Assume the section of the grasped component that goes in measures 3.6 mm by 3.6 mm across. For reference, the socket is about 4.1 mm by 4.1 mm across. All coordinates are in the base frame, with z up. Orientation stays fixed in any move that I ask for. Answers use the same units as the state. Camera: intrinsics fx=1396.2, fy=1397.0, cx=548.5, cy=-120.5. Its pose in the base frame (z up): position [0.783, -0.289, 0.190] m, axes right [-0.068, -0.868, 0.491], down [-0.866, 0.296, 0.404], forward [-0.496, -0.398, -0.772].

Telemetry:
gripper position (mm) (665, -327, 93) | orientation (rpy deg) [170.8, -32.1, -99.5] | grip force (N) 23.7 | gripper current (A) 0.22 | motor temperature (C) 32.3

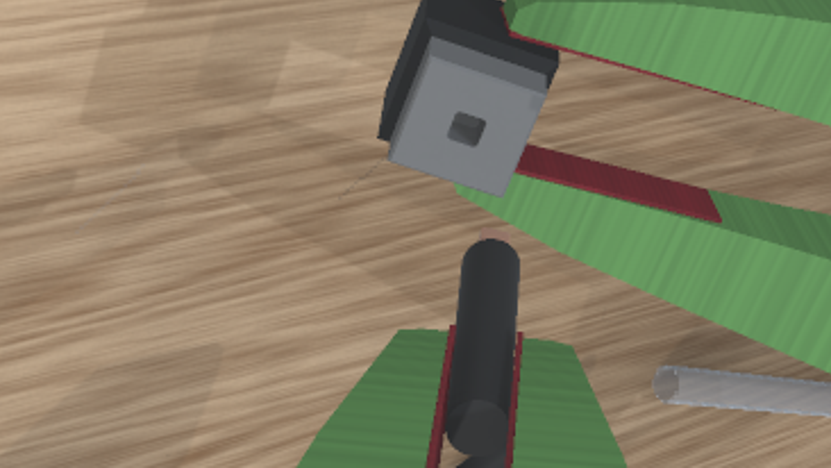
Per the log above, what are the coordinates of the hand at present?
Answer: (665, -327, 93)
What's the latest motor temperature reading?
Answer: 32.3 C
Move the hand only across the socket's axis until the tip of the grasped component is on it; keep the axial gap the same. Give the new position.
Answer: (674, -326, 90)
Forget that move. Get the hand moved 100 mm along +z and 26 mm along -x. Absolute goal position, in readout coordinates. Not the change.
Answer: (639, -327, 193)
